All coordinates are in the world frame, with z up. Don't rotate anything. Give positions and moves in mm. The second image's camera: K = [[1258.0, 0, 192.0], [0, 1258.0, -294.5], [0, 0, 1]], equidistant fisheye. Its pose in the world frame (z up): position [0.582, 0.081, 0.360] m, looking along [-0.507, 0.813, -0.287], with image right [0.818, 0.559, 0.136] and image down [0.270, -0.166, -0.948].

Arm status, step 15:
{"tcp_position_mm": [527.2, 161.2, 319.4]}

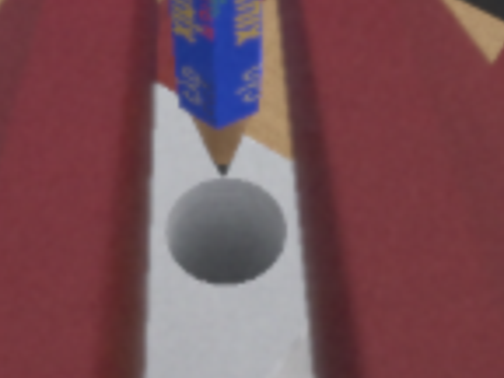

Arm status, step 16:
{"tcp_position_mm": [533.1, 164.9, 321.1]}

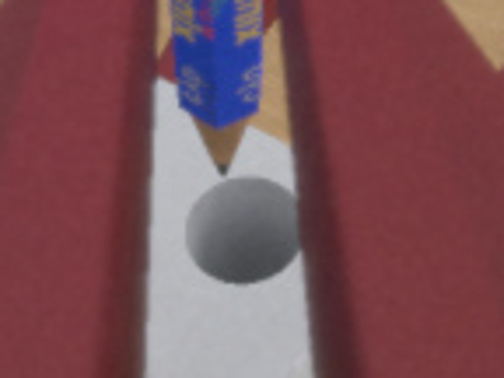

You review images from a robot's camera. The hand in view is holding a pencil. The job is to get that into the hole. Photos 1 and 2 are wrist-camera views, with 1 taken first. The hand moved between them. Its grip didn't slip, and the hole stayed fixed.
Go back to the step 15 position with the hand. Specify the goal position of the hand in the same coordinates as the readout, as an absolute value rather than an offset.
[527.2, 161.2, 319.4]

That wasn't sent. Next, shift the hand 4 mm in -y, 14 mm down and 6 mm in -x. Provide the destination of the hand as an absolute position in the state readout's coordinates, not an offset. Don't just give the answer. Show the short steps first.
Now at [533.1, 164.9, 321.1]
Move by [-6.0, -4.0, -14.0]
x: 533.1 - 6.0 = 527.1
y: 164.9 - 4.0 = 160.9
z: 321.1 - 14.0 = 307.1
Answer: [527.1, 160.9, 307.1]
